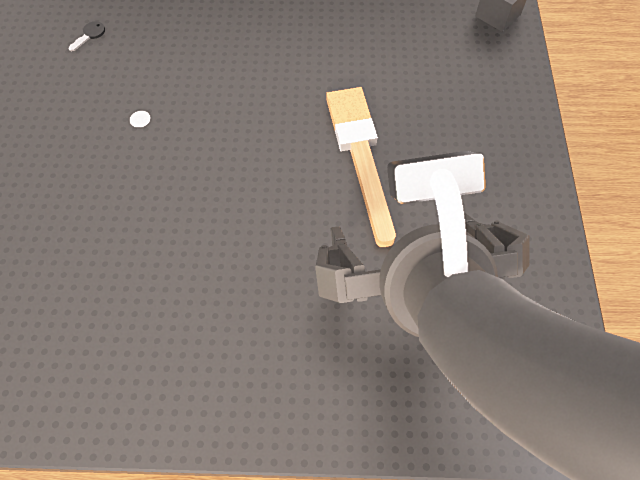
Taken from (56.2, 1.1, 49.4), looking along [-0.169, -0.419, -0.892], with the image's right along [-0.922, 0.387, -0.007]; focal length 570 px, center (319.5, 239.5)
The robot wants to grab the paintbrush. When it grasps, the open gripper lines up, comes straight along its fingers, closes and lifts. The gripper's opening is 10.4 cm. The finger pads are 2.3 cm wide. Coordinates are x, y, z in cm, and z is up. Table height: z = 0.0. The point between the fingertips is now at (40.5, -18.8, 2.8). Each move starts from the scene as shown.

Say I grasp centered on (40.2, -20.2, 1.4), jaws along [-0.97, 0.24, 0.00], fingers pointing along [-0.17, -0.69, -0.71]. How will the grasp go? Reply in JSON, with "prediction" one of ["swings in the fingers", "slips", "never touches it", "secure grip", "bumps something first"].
{"prediction": "secure grip"}

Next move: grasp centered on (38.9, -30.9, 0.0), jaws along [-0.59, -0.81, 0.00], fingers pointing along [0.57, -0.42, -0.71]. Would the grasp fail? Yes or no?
Yes

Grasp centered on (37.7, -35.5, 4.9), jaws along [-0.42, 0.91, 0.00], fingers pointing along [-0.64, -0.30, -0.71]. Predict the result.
The fingers miss it, and close on air.

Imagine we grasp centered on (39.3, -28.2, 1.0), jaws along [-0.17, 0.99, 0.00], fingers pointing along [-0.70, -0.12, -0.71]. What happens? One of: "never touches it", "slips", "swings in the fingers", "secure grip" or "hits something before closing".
hits something before closing

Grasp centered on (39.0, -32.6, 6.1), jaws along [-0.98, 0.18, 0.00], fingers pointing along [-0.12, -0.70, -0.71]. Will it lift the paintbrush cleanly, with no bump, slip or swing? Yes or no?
No

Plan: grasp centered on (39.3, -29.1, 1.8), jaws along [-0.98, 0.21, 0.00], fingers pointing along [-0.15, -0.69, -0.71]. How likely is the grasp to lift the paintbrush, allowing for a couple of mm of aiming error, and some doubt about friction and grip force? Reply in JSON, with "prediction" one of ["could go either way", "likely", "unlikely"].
{"prediction": "likely"}
